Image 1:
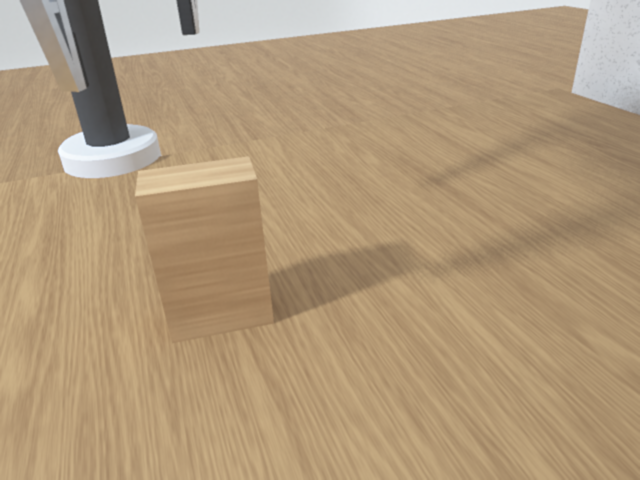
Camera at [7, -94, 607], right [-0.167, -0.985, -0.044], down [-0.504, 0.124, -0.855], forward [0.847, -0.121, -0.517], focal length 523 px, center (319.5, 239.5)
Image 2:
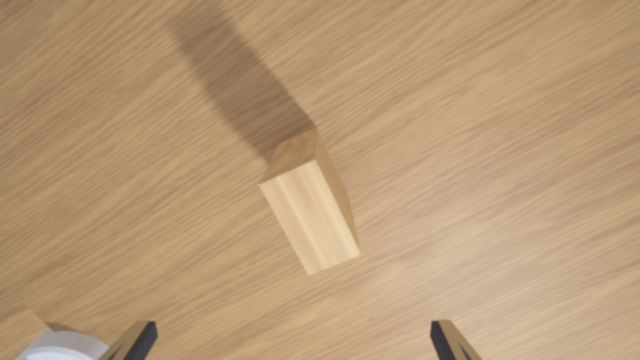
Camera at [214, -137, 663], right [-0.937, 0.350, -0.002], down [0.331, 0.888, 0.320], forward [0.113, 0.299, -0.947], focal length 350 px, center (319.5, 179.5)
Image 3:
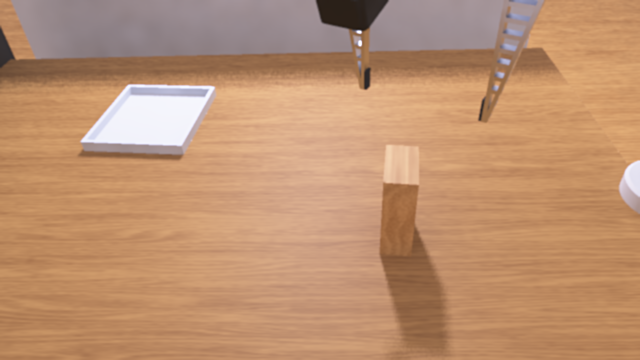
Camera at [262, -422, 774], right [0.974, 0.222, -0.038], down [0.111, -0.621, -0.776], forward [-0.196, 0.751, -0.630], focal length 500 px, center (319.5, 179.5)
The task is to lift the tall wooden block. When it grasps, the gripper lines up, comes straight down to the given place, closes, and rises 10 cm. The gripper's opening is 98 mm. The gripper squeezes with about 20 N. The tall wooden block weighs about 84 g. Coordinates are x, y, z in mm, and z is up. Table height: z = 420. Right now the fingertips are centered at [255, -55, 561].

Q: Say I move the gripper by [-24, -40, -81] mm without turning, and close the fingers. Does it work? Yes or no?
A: No

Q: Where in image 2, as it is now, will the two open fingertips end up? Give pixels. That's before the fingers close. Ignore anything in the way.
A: [226, 149] and [408, 149]
